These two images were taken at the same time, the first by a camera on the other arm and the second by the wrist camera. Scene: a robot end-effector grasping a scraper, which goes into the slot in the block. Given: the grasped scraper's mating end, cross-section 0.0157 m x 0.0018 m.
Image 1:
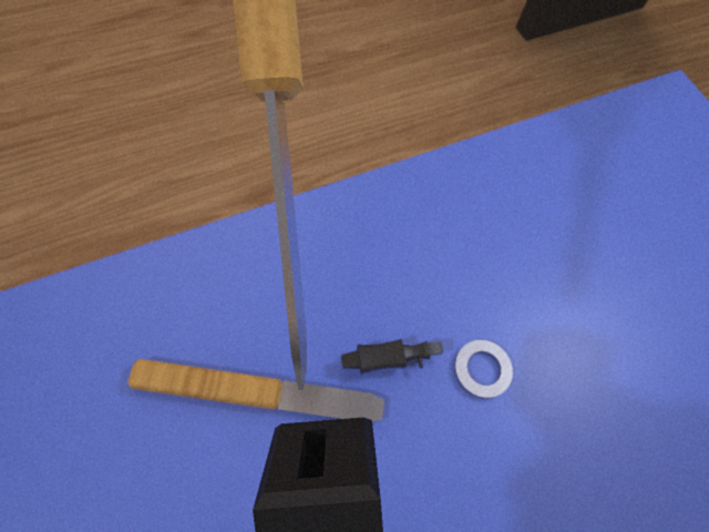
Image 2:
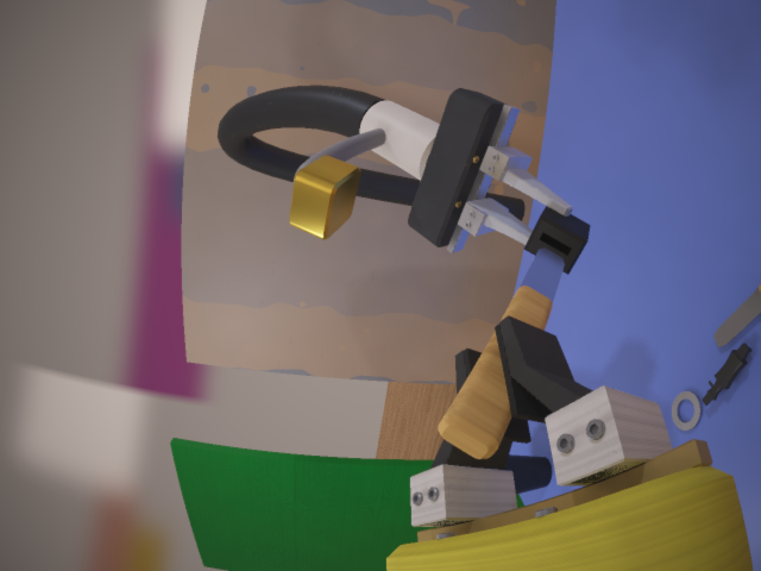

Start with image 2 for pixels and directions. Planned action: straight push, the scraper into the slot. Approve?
Yes. It's lined up and straight, so push it straight in.
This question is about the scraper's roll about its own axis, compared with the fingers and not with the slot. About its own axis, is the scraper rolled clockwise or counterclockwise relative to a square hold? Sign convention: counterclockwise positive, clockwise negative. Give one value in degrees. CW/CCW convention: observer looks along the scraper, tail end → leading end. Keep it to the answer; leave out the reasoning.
19
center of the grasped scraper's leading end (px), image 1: (303, 379)
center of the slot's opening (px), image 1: (313, 451)
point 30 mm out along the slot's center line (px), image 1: (299, 316)
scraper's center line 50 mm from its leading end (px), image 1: (278, 134)
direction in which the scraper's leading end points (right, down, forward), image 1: [0.07, 0.98, 0.18]
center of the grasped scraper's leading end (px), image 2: (553, 253)
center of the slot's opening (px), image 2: (555, 244)
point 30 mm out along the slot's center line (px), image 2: (547, 262)
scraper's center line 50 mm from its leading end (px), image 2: (536, 292)
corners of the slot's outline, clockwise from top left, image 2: (543, 232), (571, 248), (567, 255), (539, 239)
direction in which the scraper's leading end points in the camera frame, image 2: [0.51, -0.41, 0.76]
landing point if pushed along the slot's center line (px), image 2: (556, 243)
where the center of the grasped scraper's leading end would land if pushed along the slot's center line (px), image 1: (310, 450)
